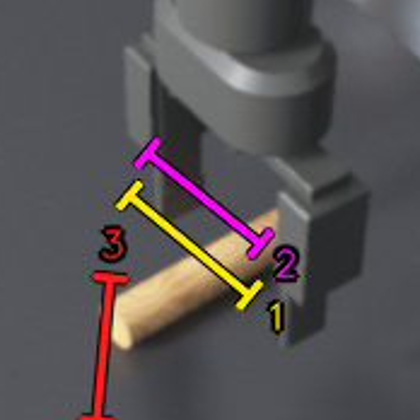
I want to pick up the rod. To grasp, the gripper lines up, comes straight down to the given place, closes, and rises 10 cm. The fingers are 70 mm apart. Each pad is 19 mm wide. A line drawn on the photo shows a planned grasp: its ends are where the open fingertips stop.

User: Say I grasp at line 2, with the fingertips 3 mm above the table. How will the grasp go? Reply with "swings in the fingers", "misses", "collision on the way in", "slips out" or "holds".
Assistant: collision on the way in
